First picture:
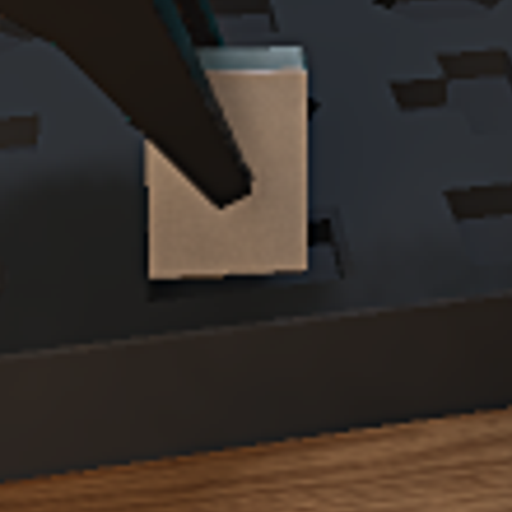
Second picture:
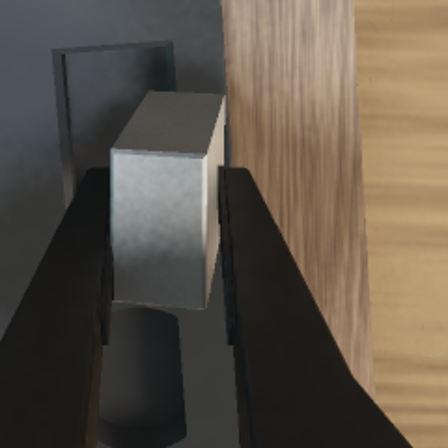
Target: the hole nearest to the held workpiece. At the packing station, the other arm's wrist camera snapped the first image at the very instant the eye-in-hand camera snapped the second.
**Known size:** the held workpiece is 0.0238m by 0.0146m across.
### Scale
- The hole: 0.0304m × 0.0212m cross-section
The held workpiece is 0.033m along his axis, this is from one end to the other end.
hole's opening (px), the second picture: (118, 126)
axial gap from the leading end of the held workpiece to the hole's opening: 6.7 mm
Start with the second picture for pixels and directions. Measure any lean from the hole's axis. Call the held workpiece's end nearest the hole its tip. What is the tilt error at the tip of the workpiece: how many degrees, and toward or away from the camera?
2° away from the camera
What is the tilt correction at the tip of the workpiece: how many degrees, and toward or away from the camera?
2° toward the camera
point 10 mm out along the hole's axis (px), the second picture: (115, 145)
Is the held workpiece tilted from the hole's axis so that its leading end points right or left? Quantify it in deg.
9° right
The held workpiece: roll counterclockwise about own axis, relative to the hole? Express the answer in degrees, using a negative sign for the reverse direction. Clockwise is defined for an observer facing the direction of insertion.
-4
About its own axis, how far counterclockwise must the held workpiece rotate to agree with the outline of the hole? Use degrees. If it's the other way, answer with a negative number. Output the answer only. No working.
4
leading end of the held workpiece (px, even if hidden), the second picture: (186, 152)
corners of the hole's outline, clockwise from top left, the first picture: (153, 230), (329, 210), (346, 272), (156, 296)
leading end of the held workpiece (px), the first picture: (228, 259)
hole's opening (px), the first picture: (247, 251)
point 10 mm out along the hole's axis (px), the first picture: (245, 198)
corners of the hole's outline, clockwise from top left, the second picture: (60, 56), (165, 48), (176, 194), (72, 202)
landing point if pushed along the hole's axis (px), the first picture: (230, 296)
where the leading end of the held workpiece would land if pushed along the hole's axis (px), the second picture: (185, 139)
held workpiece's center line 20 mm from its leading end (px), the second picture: (170, 195)
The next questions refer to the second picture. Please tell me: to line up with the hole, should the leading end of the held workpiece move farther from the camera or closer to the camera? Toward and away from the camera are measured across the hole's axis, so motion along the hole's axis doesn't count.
closer
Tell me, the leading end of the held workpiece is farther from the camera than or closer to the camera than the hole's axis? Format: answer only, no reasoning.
farther
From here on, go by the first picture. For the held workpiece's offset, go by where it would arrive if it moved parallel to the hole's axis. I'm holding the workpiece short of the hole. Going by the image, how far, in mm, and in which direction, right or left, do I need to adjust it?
3.1 mm, right
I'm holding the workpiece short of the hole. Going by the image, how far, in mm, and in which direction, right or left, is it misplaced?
3.1 mm, left
